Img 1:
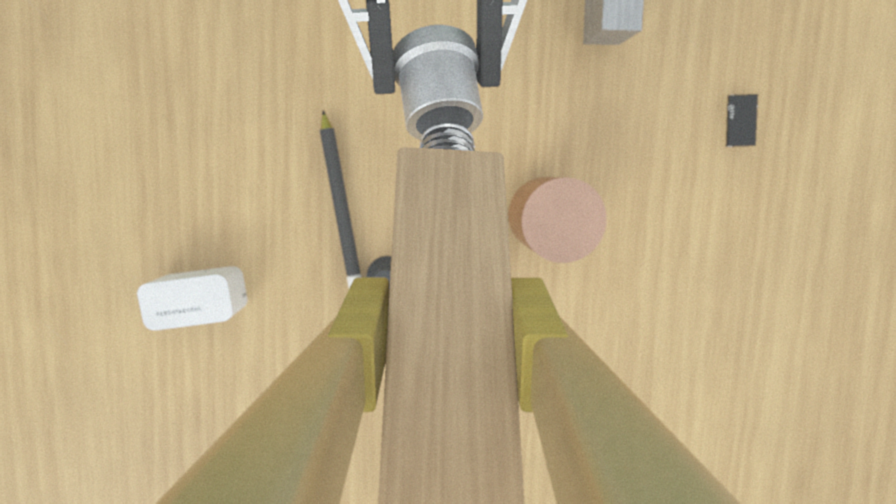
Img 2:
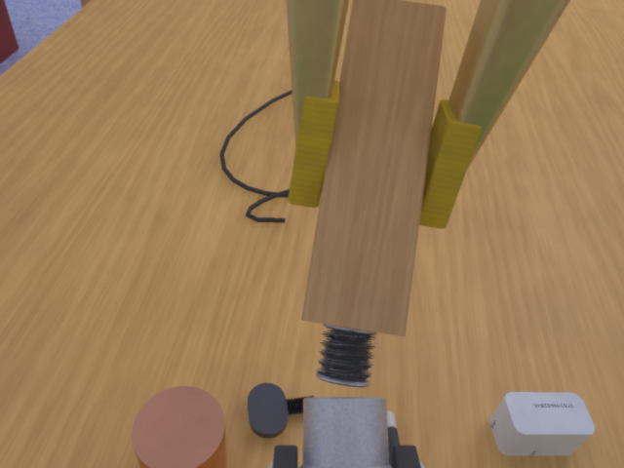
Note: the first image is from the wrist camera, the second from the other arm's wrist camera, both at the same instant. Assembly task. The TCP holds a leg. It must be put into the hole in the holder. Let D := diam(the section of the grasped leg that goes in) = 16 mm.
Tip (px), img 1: [447, 140]
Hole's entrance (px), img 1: [444, 122]
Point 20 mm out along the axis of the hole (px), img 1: [454, 185]
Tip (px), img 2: [342, 381]
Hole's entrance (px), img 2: [344, 397]
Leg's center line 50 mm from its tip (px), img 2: [367, 207]
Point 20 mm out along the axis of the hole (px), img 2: [343, 324]
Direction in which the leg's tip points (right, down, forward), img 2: [-0.15, 0.98, -0.13]
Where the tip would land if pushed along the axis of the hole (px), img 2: [342, 398]
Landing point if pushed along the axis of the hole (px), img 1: [445, 127]
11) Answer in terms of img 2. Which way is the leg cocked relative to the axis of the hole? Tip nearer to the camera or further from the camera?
Further
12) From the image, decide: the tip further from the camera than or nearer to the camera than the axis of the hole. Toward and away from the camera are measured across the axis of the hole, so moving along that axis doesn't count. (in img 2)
Further
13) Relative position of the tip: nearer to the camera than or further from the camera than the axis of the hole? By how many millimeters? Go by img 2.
Further, 2.6 mm
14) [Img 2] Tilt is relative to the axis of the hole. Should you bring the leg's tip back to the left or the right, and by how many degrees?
The right, 10°
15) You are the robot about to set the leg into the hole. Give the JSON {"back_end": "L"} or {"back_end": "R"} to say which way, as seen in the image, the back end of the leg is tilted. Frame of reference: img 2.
{"back_end": "R"}
